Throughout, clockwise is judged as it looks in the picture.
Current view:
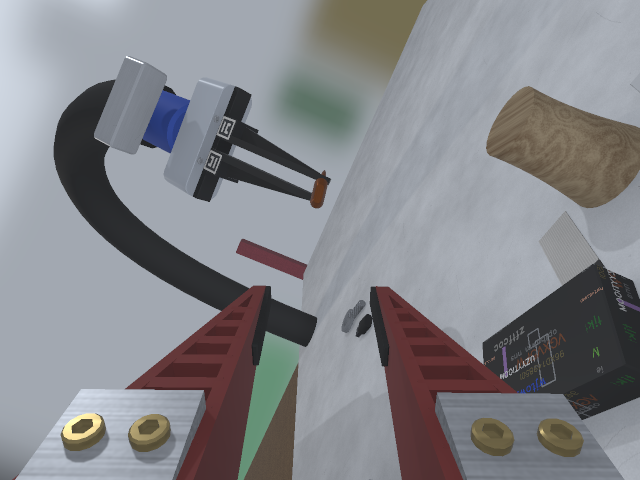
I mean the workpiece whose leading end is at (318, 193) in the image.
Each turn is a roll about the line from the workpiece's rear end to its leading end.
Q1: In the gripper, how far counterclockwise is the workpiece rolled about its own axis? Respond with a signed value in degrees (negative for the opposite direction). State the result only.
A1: 9.5
